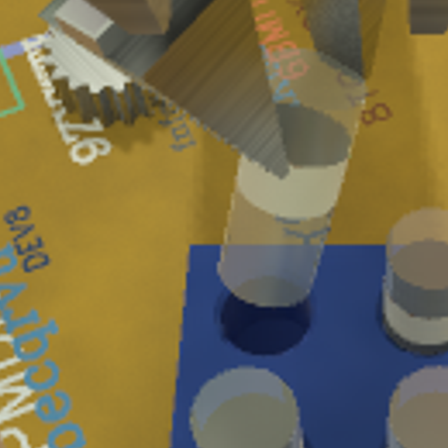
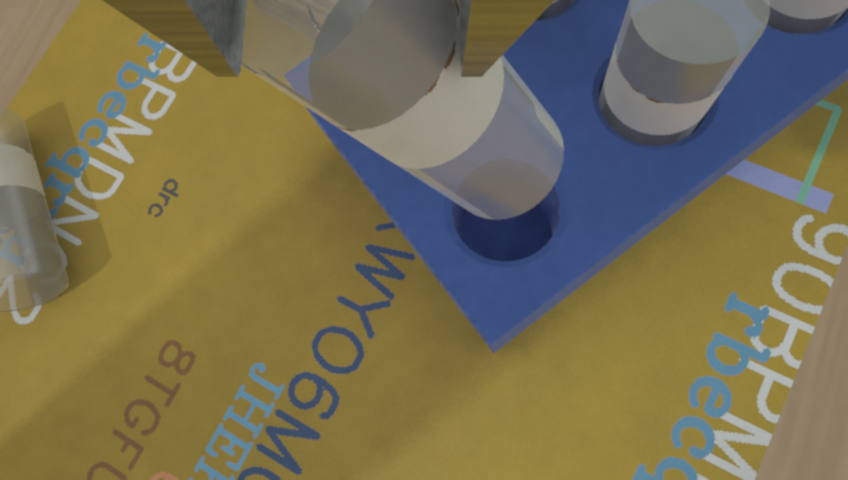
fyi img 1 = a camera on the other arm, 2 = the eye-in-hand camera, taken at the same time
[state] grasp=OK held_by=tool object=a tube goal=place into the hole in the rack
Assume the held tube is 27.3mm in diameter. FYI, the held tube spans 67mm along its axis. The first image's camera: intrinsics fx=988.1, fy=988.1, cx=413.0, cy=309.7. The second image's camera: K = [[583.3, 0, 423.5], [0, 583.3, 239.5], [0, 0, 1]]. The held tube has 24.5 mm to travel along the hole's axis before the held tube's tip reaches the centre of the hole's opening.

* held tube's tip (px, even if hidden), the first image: (265, 276)
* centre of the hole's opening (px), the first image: (266, 312)
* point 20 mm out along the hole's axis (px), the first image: (260, 279)
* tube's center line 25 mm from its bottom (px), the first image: (281, 210)
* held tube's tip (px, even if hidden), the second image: (505, 162)
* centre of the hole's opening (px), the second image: (505, 206)
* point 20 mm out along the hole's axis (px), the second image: (505, 180)
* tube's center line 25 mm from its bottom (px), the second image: (454, 115)
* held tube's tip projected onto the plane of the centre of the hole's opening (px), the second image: (505, 197)
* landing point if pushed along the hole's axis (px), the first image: (272, 316)

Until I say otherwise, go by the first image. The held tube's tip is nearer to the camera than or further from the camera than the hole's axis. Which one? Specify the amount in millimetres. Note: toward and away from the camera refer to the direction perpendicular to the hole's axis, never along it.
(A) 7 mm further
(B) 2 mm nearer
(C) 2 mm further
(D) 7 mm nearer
B

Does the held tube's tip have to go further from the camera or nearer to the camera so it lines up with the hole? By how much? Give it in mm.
further, 2 mm

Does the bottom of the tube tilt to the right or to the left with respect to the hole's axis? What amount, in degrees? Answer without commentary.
left, 17°

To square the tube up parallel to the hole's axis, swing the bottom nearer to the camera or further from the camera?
further

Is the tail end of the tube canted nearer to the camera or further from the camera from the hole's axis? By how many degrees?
further, 14°

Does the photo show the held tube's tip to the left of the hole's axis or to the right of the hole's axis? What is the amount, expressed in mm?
right, 2 mm

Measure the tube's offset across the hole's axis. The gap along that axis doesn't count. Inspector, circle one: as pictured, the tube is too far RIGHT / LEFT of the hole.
Right

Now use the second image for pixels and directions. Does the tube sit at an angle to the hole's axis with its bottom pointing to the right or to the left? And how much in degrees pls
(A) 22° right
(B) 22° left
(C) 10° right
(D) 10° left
A

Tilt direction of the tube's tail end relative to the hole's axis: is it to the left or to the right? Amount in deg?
left, 22°

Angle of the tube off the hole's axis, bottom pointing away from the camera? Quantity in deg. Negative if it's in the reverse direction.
-1
